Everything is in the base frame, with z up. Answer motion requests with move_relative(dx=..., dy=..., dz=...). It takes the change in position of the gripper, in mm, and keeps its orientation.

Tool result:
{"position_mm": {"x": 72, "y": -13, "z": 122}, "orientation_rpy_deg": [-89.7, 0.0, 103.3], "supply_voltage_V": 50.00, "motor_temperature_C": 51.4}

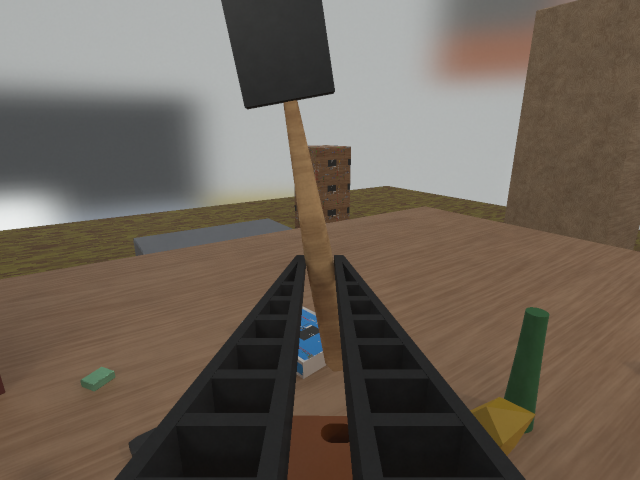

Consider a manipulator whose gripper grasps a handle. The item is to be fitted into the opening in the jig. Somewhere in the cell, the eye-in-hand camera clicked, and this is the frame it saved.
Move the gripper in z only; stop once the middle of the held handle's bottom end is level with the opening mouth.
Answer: move_relative(dx=0, dy=0, dz=-28)
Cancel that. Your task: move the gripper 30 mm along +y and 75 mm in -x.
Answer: move_relative(dx=-75, dy=30, dz=0)
